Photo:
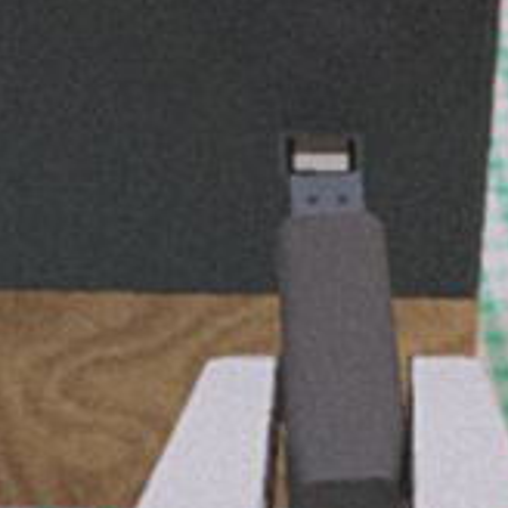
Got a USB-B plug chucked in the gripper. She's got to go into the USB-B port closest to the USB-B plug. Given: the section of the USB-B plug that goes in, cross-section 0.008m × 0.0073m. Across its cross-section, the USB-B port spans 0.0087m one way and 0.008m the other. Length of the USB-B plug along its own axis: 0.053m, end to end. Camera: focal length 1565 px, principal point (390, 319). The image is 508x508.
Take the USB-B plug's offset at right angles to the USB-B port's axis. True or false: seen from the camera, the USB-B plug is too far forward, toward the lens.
True

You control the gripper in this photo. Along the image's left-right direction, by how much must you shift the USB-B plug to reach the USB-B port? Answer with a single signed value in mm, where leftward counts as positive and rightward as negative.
+0.9 mm

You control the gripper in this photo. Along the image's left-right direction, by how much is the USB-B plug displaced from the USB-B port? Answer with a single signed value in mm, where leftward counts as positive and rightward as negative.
-0.9 mm

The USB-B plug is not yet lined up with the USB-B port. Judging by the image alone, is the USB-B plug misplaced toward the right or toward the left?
Toward the right

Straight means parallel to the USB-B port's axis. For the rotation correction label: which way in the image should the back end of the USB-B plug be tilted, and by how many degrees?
Left, 4°

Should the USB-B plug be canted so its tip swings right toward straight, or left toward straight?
Right

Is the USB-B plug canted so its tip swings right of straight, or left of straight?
Left
